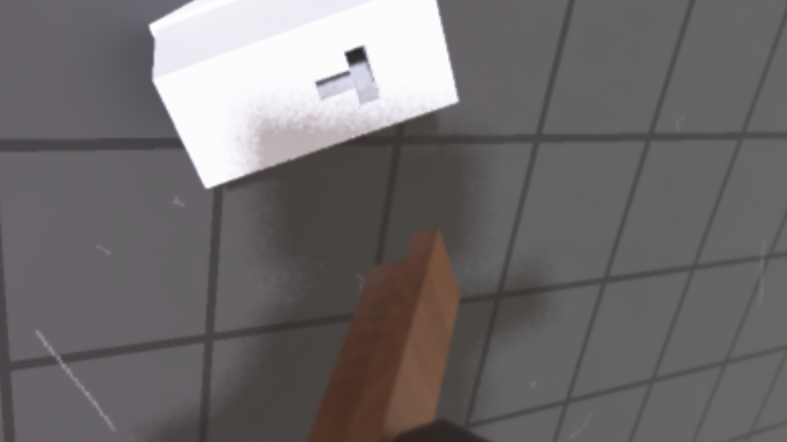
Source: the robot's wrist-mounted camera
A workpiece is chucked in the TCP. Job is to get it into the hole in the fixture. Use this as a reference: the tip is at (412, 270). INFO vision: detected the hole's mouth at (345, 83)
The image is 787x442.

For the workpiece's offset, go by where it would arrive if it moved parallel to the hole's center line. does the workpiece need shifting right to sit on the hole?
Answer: no

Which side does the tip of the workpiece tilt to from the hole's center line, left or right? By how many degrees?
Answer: right, 18 degrees

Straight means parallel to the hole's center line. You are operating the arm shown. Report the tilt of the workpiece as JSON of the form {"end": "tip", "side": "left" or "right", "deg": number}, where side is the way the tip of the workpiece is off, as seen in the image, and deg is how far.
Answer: {"end": "tip", "side": "right", "deg": 18}

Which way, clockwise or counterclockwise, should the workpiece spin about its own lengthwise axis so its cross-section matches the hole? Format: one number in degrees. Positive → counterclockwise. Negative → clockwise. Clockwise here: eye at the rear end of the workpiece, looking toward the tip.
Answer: -3

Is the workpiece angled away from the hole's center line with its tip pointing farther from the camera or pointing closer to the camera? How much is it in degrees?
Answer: farther, 10 degrees

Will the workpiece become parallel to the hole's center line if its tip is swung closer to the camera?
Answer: yes

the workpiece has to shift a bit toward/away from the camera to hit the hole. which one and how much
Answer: away, 3 mm

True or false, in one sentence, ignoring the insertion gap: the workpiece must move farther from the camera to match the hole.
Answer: True, it must move farther from the camera.
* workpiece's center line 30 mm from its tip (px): (373, 398)
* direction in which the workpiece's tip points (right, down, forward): [0.19, -0.63, 0.75]
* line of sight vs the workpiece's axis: 32 degrees
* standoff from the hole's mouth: 70 mm
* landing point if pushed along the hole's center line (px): (348, 68)
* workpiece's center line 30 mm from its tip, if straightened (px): (458, 414)
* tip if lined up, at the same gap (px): (407, 287)
